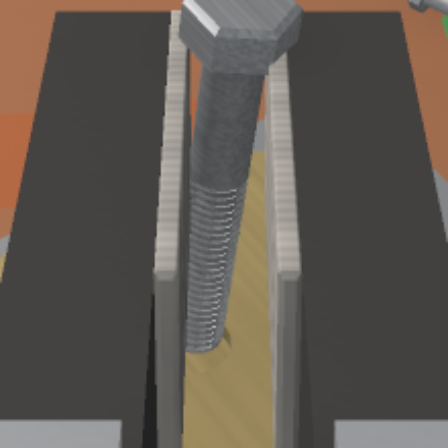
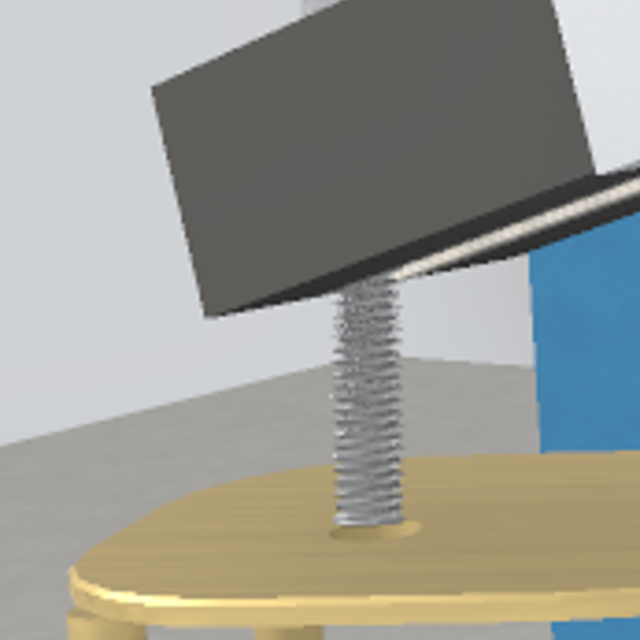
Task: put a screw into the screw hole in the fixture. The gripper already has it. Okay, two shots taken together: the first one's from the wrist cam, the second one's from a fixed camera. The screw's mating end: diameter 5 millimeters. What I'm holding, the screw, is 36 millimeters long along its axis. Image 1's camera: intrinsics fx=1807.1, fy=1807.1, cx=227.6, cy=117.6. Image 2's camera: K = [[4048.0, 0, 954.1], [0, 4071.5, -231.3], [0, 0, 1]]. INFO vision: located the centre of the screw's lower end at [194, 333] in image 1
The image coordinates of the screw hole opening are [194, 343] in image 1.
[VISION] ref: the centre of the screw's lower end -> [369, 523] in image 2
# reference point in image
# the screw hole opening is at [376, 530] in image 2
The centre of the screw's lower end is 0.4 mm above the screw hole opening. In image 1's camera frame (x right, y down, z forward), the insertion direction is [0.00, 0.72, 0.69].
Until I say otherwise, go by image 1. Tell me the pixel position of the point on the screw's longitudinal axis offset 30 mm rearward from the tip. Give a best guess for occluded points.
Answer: [233, 66]
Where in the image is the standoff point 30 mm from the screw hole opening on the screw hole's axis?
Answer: [189, 89]
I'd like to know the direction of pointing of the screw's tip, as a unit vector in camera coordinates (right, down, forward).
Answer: [-0.11, 0.75, 0.65]
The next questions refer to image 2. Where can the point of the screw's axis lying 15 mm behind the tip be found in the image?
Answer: [366, 299]
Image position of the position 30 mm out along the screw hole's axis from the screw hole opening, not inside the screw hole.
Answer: [347, 87]
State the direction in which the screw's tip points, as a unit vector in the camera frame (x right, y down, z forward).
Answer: [0.02, 1.00, -0.09]
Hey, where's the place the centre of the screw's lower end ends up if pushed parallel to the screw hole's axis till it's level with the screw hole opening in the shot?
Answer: [369, 529]
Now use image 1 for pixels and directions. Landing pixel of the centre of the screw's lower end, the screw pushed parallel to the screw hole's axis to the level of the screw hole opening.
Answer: [194, 336]
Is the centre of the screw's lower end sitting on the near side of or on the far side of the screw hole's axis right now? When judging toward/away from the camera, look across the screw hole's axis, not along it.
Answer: far side
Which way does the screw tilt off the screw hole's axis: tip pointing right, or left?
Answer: left
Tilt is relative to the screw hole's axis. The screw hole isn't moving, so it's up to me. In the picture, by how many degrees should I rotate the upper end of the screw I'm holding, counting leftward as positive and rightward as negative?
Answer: 7°
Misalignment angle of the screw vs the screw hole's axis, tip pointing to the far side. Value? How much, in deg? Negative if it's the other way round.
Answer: -3
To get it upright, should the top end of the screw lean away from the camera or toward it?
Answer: toward
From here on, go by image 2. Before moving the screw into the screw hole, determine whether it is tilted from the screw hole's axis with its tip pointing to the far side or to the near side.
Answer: near side
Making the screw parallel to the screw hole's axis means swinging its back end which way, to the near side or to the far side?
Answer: near side
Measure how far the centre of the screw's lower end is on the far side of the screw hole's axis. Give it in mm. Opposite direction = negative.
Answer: 0.6
